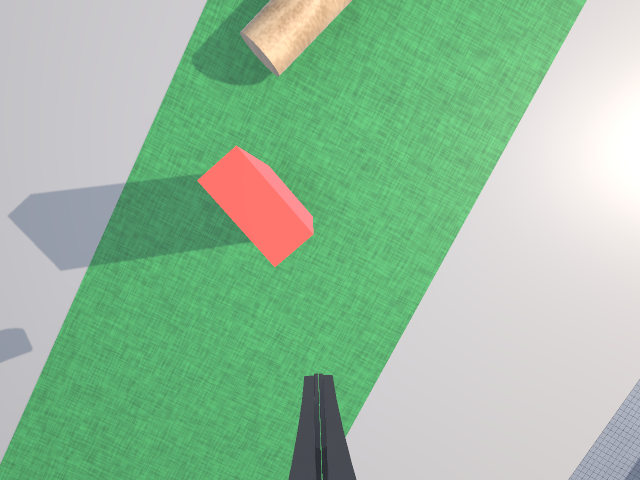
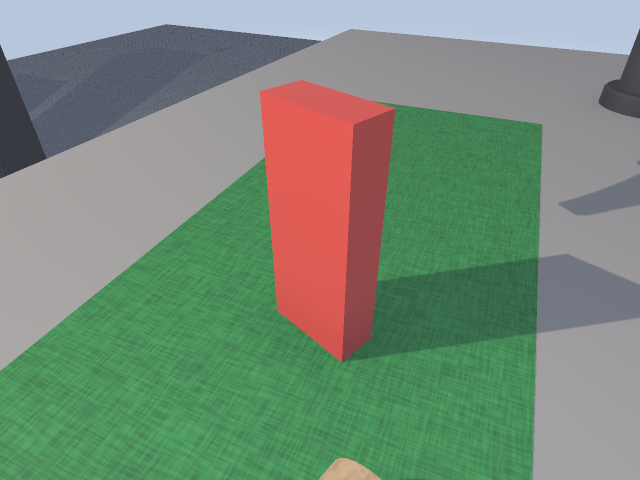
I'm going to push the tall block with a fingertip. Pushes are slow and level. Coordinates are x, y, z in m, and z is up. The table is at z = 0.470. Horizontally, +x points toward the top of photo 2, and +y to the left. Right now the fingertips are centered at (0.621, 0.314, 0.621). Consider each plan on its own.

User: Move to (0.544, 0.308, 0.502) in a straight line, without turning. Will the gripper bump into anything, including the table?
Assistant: Yes.

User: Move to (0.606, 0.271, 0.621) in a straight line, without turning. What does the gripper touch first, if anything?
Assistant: Nothing
